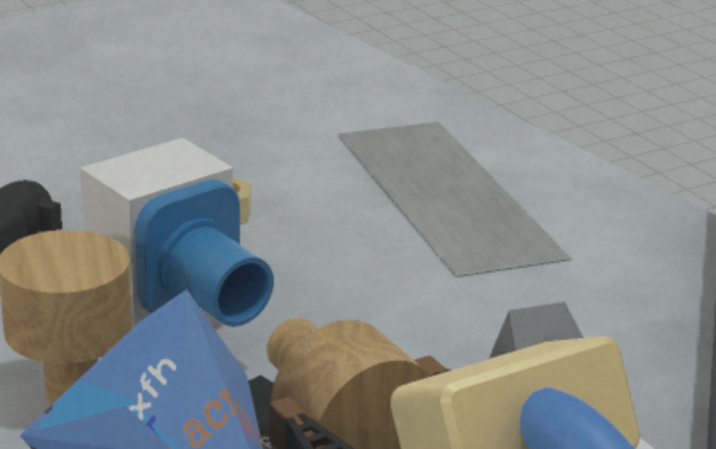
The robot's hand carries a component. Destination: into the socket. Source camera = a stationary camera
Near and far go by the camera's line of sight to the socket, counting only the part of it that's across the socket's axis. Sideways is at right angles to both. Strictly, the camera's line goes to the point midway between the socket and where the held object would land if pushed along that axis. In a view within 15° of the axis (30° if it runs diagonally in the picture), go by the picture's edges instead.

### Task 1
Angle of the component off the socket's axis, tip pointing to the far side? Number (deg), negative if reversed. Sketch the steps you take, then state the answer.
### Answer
If it were straight, the component would be seen about 48° from end-on
It's seen about 42° from end-on
Its tail end leans 48 - 42 = 6° to the near side, so its tip points to the far side
Answer: 6
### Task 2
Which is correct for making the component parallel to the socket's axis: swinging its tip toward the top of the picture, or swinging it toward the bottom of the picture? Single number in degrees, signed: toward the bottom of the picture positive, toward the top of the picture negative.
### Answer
6
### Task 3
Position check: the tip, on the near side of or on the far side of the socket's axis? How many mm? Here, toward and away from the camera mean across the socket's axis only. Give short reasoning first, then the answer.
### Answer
Tip at (290, 342), socket at (243, 292)
Gap along the axis ≈ 31.0 mm
Pushed straight in, it lands at (224, 296)
Its miss has a component of 13.7 px to the near side
Scale that way ≈ 2.43 px/mm
Offset = 13.7 / 2.43 = 5.6 mm
Answer: near side, 5.6 mm
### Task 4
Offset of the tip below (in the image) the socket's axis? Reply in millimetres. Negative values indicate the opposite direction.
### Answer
4.2
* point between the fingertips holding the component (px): (350, 396)
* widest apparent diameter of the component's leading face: 55 px
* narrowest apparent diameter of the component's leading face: 40 px
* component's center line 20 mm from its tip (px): (327, 377)
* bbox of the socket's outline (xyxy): [218, 263, 268, 320]
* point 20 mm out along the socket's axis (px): (286, 320)
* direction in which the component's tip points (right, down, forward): [-0.50, -0.48, 0.72]
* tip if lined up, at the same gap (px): (310, 337)
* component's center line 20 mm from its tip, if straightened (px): (336, 373)
